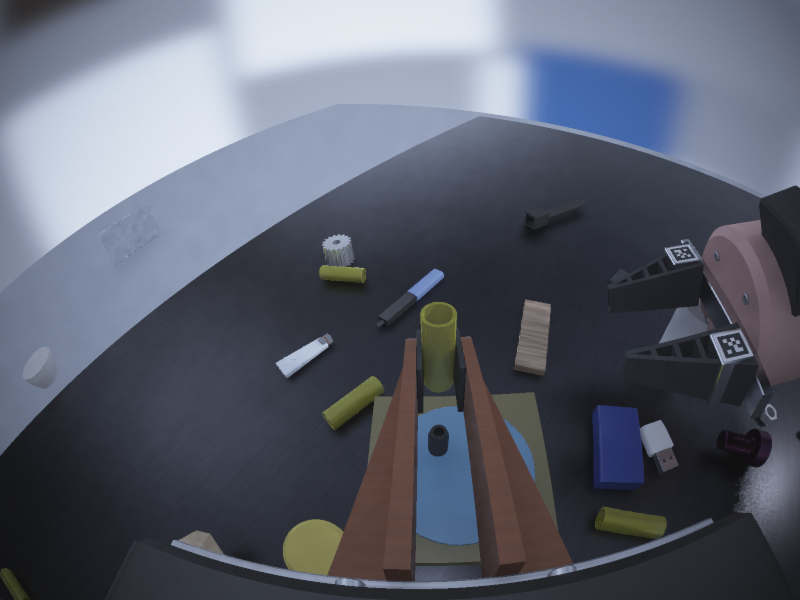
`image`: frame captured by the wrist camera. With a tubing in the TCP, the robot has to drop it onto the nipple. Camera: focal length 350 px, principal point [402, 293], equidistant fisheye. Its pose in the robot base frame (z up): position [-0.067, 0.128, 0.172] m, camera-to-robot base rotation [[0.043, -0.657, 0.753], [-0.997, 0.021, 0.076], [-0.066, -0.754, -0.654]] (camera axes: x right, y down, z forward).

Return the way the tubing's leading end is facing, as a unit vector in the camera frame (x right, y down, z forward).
[0.07, 0.76, 0.64]
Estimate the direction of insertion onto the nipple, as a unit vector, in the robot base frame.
[0.00, 0.00, -1.00]
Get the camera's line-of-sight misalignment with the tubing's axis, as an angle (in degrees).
35
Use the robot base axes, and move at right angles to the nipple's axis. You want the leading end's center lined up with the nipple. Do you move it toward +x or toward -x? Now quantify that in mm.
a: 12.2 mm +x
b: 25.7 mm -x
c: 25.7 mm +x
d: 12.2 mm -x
d
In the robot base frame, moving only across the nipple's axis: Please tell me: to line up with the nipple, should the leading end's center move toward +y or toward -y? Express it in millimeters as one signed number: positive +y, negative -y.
-0.2
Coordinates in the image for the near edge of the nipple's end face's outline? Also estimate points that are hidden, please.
[438, 439]
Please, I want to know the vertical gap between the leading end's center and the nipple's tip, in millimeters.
20.8
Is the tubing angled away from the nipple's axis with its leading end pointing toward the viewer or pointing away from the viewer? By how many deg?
1 deg toward
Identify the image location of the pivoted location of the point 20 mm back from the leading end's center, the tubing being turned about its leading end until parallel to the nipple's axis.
[439, 347]
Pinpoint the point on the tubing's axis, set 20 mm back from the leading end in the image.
[438, 347]
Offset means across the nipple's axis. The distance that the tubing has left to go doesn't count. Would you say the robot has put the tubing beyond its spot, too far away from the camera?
Yes
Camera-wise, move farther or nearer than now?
Nearer
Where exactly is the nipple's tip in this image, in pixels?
[438, 431]
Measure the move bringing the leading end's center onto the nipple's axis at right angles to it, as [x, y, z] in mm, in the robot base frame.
[-12.2, -0.2, 0.0]
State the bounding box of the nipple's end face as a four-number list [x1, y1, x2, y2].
[430, 424, 447, 439]
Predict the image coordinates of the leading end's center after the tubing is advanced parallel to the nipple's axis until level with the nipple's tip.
[437, 407]
